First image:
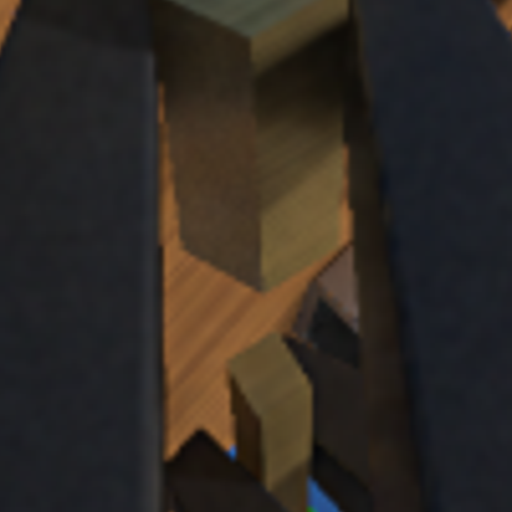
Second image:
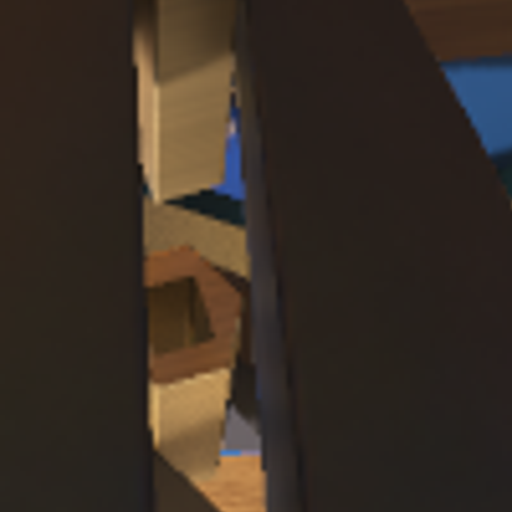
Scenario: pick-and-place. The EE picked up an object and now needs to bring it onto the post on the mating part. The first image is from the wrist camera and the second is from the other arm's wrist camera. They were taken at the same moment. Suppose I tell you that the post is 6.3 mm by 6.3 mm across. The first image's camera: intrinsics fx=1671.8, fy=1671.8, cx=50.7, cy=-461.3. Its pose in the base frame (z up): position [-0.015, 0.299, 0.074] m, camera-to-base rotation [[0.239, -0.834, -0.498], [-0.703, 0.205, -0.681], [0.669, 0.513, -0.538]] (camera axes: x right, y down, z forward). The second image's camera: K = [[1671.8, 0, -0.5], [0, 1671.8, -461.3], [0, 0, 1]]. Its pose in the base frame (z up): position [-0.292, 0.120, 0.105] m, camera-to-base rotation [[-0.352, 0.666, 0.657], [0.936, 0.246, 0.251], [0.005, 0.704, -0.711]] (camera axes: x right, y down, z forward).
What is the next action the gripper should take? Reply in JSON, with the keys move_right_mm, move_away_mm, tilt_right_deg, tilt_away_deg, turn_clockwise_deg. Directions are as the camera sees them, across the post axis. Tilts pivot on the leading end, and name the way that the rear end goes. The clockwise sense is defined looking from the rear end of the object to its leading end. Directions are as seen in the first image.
{"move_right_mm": 0.1, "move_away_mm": 0.1, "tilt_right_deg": 0, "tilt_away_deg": 0, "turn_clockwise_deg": 0}
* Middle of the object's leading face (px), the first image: (257, 204)
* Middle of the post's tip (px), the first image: (267, 373)
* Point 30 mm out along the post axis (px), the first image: (261, 257)
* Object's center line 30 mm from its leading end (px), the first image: (249, 30)
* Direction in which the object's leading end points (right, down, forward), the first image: [0.11, 0.70, 0.70]
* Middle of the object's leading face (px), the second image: (174, 315)
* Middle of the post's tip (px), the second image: (178, 157)
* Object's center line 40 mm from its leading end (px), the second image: (170, 422)
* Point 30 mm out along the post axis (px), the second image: (174, 277)
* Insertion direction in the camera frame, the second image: [-0.07, -0.67, -0.74]
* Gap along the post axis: 41 mm
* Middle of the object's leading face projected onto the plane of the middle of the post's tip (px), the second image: (180, 157)
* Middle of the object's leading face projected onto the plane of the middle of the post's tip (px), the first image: (266, 374)
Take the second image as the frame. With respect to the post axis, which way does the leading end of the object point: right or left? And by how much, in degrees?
0°
